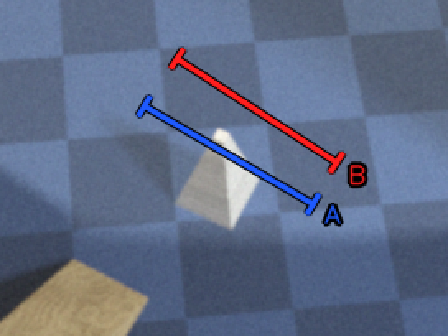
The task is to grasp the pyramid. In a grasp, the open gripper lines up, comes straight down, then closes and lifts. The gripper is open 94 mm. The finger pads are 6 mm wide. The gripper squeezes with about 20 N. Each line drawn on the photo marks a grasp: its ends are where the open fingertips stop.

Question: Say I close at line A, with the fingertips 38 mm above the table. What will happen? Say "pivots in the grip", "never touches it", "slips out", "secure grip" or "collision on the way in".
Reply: secure grip
